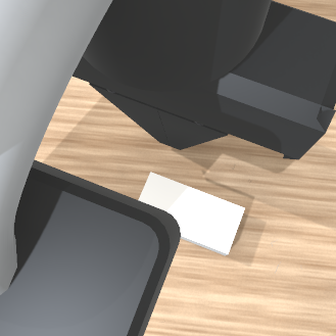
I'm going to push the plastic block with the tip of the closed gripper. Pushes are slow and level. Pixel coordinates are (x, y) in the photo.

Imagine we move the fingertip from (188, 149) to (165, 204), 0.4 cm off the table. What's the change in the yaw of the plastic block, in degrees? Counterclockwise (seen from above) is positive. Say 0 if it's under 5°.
26
